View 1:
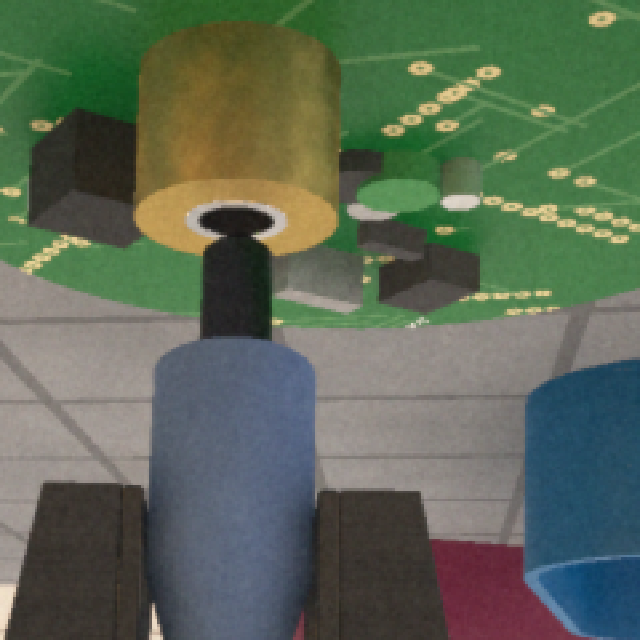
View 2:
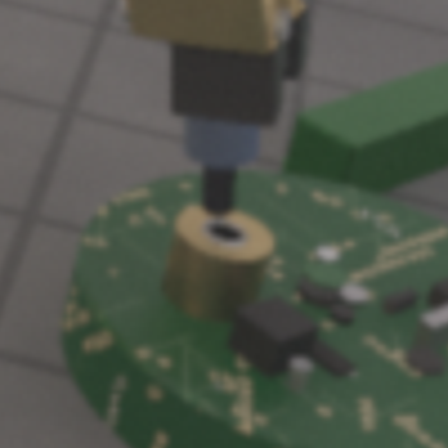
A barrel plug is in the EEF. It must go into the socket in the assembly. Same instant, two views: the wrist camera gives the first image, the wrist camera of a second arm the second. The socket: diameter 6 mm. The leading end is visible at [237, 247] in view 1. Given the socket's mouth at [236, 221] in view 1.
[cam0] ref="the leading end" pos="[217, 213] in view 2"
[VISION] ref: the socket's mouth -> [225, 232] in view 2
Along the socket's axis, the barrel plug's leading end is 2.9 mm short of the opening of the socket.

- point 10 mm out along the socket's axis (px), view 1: [232, 345]
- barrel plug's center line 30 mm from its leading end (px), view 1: [227, 617]
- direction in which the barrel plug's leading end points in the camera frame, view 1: [0.03, -0.96, 0.27]
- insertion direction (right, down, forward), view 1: [0.03, -1.00, 0.08]
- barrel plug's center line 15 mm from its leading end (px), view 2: [221, 128]
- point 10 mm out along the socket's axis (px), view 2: [239, 179]
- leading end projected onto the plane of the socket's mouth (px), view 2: [213, 228]
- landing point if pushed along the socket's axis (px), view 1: [238, 211]
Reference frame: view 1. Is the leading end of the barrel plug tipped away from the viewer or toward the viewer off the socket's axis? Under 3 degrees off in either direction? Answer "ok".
away
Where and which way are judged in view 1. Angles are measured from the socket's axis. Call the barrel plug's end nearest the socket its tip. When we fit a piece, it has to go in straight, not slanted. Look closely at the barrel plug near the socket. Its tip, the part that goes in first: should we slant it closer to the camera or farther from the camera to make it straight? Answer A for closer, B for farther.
A
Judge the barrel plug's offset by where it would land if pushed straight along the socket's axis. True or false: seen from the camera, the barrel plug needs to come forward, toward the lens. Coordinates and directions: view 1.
False
